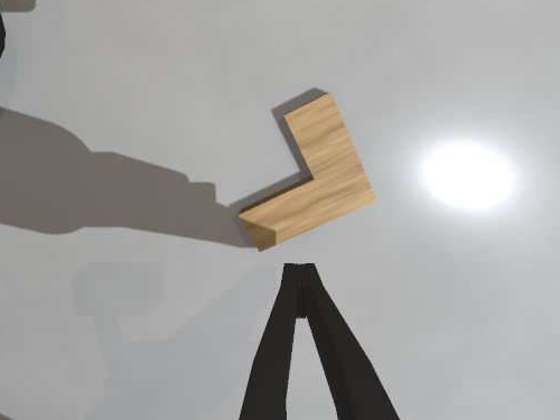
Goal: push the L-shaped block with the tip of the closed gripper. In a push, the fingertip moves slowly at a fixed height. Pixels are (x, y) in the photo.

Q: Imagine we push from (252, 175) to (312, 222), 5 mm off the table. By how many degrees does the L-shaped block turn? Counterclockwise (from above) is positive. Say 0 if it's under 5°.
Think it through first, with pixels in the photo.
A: In the photo, it goes mostly right.
The center of mass is at (311, 182).
The push's line passes below the center of mass.
Pushing right, below the center of mass, turns it counterclockwise.
Answer: 48
